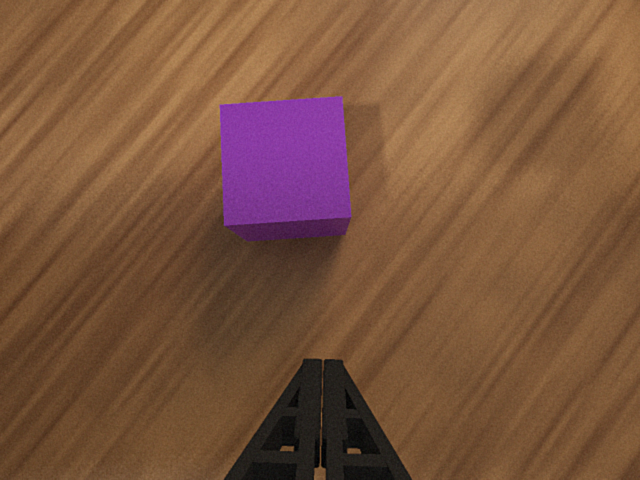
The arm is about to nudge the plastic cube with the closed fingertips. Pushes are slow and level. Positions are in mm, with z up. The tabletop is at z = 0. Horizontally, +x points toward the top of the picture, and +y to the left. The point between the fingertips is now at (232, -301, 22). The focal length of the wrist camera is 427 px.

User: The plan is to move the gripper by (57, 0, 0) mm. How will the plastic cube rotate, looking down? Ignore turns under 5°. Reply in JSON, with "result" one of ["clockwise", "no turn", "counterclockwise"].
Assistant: {"result": "counterclockwise"}

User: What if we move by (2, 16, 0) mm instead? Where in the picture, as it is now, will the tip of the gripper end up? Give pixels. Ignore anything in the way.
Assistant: (259, 363)
